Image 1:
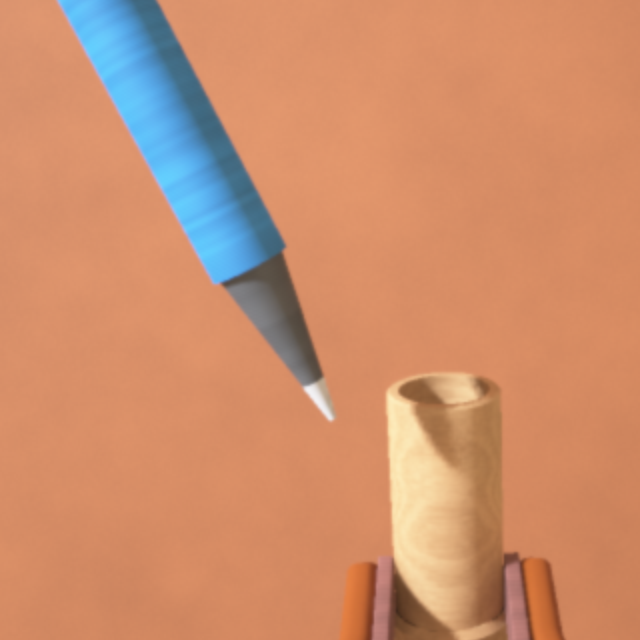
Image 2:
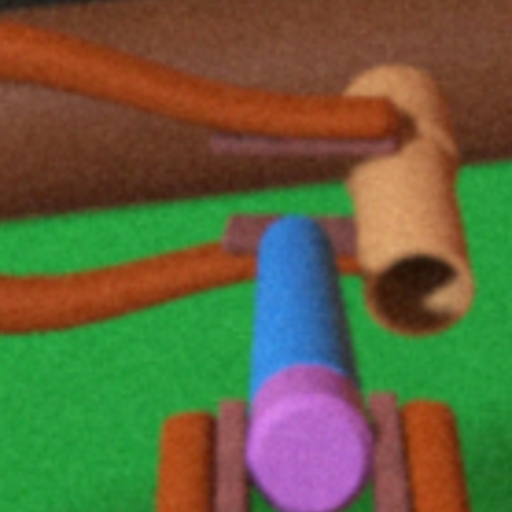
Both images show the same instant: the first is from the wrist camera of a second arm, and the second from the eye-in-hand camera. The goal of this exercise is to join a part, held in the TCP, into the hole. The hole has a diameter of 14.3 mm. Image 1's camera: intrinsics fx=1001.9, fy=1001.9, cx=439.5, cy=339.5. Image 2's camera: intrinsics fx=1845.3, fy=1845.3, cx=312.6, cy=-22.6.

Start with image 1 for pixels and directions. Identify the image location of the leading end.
(333, 418)
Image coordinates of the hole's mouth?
(443, 389)
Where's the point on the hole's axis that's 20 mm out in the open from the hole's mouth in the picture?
(440, 262)
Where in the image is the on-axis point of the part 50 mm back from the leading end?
(150, 78)
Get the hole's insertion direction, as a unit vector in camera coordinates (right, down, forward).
[0.03, 0.96, 0.27]
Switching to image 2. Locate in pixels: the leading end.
(295, 228)
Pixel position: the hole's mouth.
(419, 292)
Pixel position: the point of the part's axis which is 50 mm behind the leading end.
(299, 285)
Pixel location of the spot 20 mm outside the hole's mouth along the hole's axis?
(430, 369)
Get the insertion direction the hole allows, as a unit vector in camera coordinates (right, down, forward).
[-0.03, -0.42, 0.91]
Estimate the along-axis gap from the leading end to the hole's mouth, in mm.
2.5 mm
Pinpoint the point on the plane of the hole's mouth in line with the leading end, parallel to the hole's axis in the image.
(294, 220)
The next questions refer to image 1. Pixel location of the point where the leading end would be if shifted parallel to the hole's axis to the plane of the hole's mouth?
(334, 435)
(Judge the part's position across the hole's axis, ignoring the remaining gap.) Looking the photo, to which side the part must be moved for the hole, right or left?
Right
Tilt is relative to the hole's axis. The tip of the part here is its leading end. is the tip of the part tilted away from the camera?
no
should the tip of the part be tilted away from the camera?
yes
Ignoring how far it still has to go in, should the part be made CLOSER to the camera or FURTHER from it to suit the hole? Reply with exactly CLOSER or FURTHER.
FURTHER
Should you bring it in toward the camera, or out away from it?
Out away from it
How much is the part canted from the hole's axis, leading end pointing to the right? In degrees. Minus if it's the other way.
24
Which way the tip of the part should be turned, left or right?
It should be turned to the left.
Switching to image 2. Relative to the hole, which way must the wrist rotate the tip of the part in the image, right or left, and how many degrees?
Right, 2 degrees
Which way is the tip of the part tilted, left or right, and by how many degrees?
Left, 2 degrees
